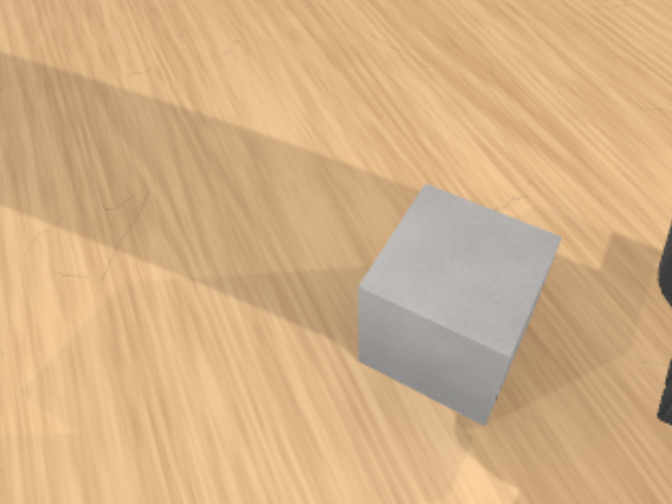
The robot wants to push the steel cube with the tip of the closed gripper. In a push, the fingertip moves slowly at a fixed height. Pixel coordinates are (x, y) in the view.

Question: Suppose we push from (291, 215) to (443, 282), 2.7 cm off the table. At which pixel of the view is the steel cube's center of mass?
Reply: (454, 302)

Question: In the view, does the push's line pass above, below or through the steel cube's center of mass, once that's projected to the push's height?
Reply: Through it

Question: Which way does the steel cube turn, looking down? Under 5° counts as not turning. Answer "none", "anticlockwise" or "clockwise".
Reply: none
